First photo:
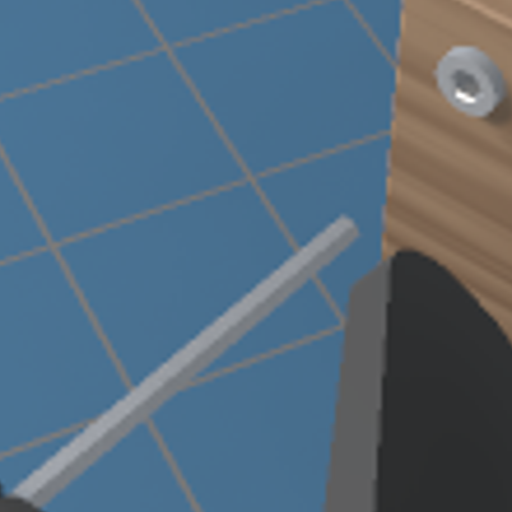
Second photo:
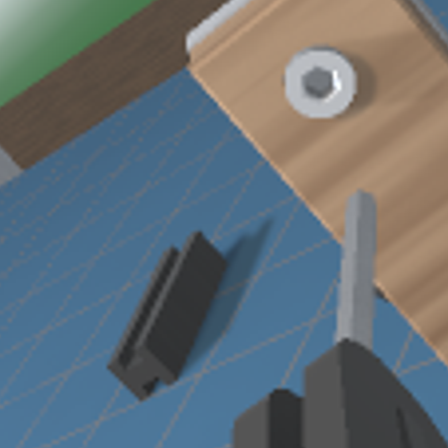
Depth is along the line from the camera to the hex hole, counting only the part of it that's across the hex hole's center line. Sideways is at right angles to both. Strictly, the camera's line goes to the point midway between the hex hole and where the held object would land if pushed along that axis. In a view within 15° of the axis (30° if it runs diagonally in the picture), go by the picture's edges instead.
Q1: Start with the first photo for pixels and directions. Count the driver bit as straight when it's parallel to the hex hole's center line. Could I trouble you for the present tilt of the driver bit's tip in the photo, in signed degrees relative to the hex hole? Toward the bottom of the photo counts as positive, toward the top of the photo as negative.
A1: +4°

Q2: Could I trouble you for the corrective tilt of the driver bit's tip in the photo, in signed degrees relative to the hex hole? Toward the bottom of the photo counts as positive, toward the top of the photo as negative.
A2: -4°

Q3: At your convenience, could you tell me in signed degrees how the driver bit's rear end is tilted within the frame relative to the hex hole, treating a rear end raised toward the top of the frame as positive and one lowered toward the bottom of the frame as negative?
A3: +4°

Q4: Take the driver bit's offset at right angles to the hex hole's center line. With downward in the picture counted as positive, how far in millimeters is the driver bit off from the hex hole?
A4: +2.6 mm

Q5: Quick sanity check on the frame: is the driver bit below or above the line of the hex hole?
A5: Below

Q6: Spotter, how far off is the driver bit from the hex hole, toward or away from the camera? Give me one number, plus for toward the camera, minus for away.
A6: -9.9 mm

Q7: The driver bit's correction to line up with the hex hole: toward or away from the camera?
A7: Toward
